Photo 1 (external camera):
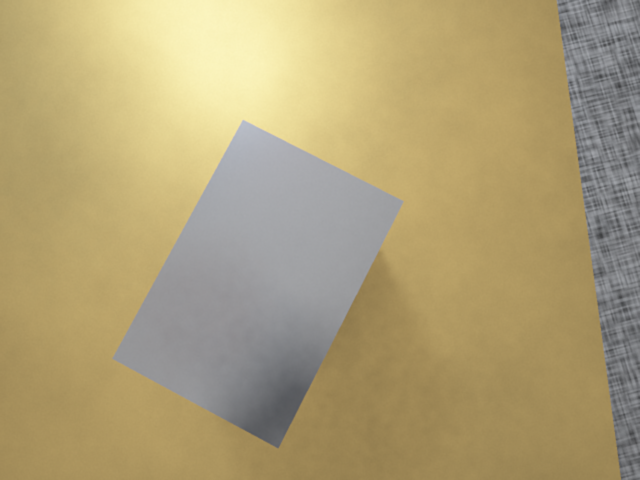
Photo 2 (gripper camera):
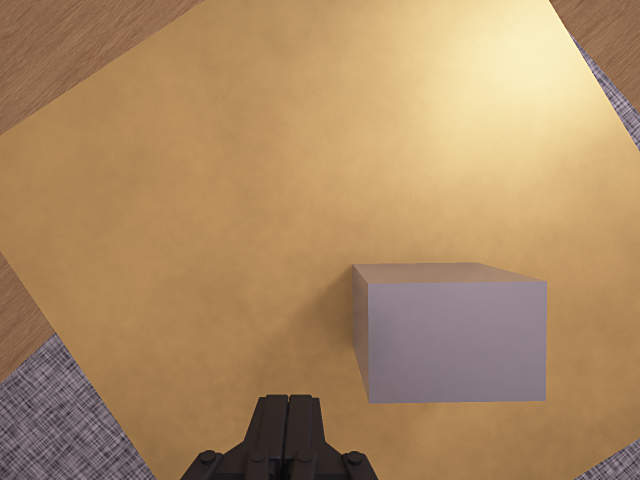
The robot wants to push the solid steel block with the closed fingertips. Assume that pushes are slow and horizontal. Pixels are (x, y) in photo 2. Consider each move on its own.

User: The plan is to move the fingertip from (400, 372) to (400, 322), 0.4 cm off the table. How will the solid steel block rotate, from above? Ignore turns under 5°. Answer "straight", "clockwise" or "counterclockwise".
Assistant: clockwise

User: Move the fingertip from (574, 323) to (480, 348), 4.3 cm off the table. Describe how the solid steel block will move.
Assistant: It slides, and turns clockwise by about 30° (seen from above).

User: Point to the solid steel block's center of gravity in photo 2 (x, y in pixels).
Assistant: (432, 320)
